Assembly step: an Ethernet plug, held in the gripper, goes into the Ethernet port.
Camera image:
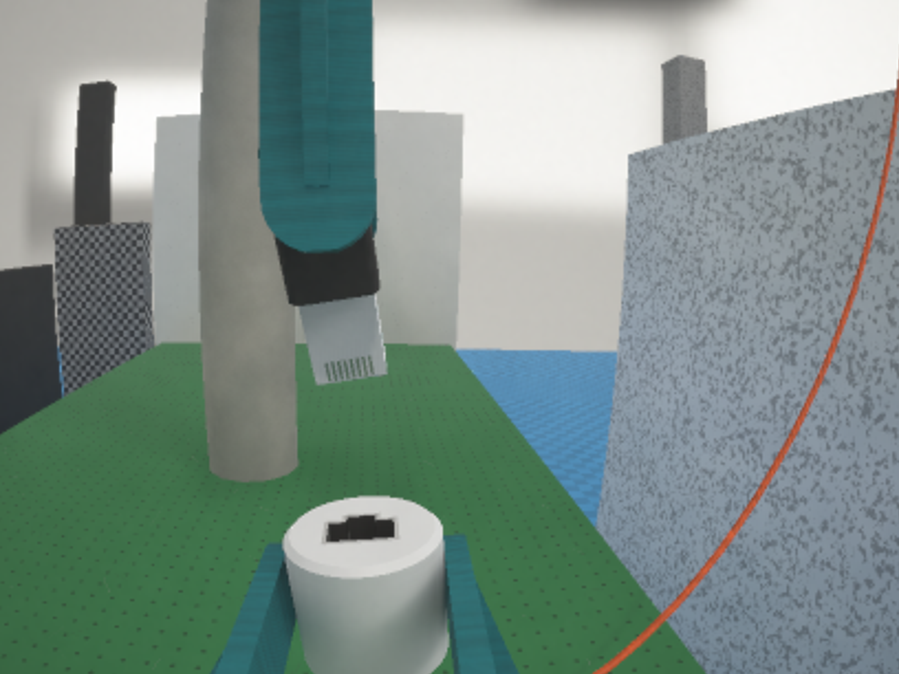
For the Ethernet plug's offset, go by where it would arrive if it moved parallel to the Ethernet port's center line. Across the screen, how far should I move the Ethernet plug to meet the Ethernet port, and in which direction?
1.3 mm to the left
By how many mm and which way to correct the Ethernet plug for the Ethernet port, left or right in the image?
1.3 mm left
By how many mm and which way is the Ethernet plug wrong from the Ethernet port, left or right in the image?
1.3 mm right
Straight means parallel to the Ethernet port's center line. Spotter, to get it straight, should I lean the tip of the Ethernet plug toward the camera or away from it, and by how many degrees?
Toward the camera, 16°
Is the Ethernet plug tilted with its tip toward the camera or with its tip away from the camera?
It's tilted 16° with its tip away from the camera.
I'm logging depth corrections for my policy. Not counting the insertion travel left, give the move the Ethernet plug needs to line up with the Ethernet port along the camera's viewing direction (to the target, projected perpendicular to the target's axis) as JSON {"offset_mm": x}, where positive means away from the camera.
{"offset_mm": -1.8}
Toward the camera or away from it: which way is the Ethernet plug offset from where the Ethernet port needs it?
Away
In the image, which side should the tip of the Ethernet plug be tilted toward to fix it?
Left
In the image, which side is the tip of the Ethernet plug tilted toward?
Right
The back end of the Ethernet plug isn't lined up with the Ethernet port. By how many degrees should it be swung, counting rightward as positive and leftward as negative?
+6°
